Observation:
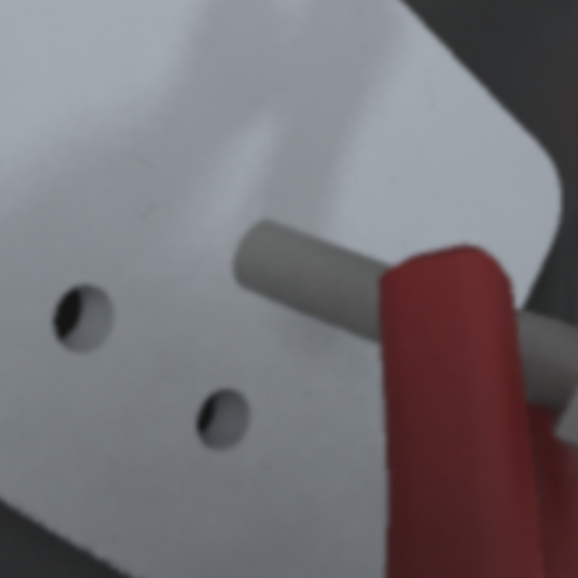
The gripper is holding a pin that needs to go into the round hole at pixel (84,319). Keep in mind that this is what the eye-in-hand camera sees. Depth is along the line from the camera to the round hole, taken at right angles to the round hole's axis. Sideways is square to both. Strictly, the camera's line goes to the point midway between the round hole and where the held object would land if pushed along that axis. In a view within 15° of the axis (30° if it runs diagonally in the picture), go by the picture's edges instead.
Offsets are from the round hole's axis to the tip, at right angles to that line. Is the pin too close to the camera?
No.
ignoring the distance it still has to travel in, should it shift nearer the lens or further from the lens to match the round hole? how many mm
nearer the lens, 1 mm
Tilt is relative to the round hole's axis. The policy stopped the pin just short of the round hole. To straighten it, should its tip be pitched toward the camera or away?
Its tip should be pitched away from the camera.
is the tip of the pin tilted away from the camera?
no
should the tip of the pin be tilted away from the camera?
yes
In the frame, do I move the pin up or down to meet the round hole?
down
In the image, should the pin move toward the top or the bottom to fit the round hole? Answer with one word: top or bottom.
bottom
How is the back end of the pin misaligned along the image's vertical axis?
Tilted down
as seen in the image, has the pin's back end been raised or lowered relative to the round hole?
it's been lowered.
